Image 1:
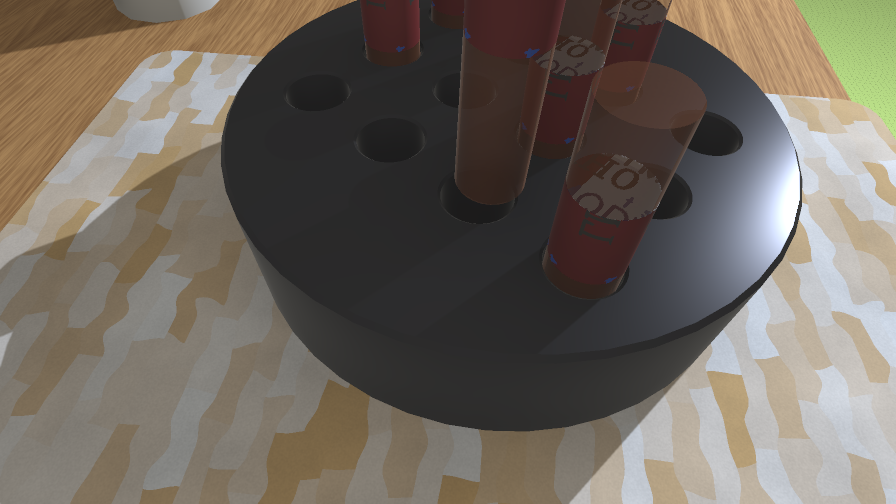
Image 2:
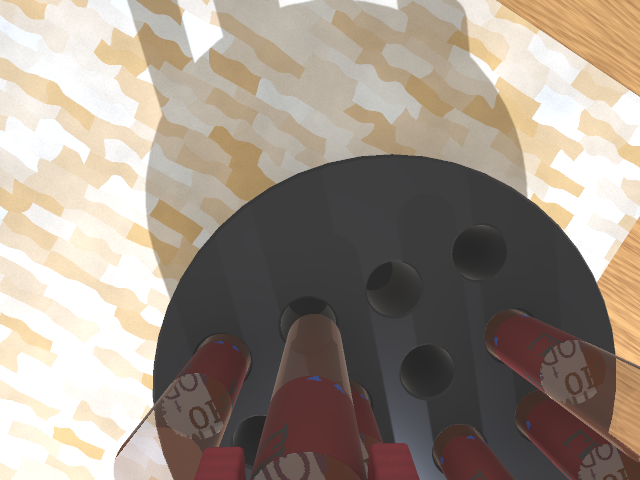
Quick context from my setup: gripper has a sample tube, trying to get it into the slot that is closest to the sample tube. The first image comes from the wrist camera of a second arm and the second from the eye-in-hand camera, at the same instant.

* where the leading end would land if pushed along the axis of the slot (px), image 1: (489, 183)
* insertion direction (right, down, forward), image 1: [-0.02, 0.61, 0.79]
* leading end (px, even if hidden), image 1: (489, 180)
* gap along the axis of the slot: 1.7 mm
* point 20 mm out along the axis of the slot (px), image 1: (482, 146)
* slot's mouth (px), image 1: (477, 193)

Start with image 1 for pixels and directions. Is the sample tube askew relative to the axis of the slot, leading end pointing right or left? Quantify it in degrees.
left, 1°

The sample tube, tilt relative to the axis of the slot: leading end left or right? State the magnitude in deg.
left, 1°

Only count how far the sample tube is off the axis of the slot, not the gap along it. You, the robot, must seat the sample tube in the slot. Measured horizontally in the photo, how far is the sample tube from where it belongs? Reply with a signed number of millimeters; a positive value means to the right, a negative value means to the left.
+3.4 mm

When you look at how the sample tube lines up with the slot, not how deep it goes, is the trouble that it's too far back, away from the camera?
Yes

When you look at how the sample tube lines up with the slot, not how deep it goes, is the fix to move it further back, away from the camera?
No
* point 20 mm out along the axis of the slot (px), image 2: (308, 344)
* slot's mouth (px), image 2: (308, 325)
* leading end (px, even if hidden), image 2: (314, 339)
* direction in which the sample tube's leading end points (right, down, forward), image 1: [-0.03, 0.58, 0.81]
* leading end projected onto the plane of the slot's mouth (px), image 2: (314, 337)
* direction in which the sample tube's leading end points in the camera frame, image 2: [0.01, -0.06, 1.00]

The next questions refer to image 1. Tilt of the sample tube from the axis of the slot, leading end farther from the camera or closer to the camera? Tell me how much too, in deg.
farther, 2°
